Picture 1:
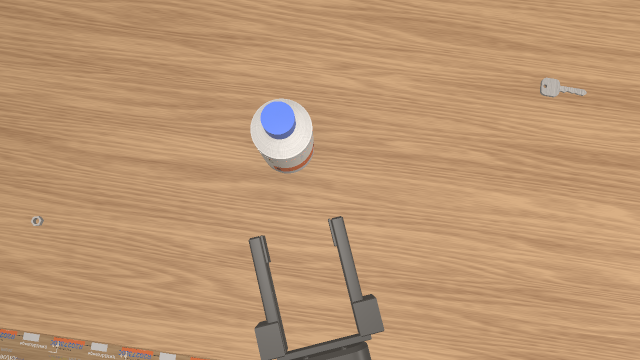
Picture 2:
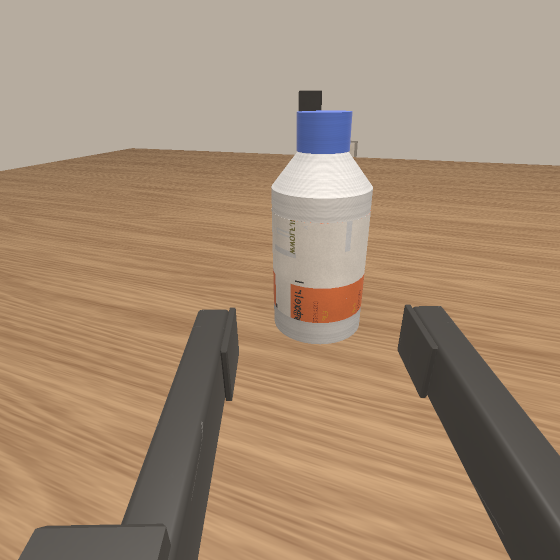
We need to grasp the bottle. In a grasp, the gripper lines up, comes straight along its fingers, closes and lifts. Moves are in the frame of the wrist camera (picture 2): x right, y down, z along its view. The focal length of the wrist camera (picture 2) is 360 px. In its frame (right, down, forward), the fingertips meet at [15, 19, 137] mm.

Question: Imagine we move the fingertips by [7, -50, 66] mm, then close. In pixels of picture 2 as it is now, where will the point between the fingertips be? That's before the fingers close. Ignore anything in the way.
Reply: [318, 224]

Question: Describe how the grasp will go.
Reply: It's held firmly, and lifts cleanly.

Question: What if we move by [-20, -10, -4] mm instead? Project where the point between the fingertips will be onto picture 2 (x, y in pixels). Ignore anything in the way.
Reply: [265, 304]

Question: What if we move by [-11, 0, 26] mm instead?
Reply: [287, 321]

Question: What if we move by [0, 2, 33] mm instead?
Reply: [311, 323]

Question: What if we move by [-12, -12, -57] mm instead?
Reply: [291, 310]
